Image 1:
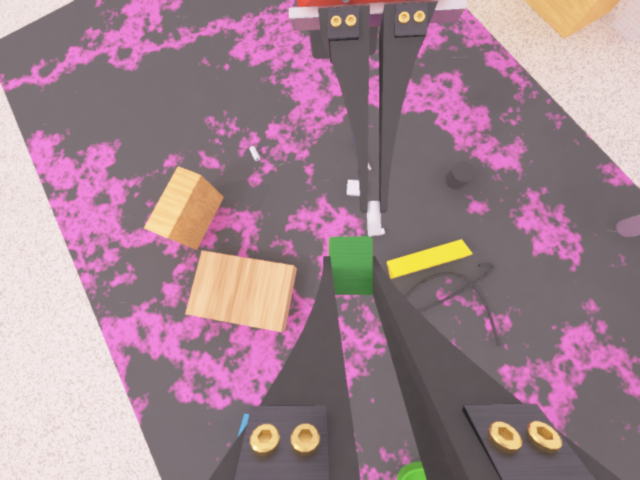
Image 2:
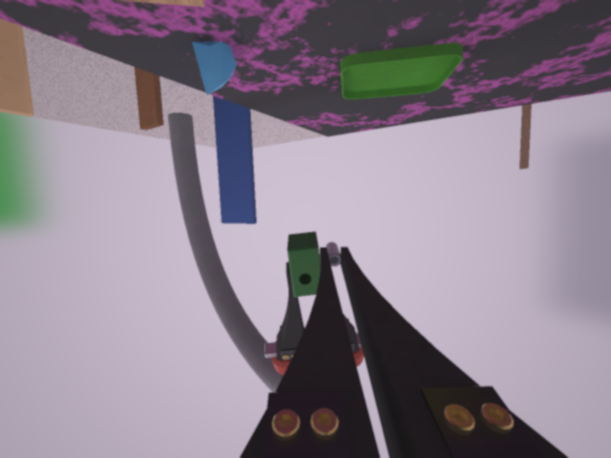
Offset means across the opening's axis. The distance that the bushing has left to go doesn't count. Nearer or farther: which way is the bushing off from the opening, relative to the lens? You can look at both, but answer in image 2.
Nearer

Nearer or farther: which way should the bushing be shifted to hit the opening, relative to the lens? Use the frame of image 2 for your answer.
Farther

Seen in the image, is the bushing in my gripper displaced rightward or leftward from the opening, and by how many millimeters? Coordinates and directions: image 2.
Rightward, 19.3 mm
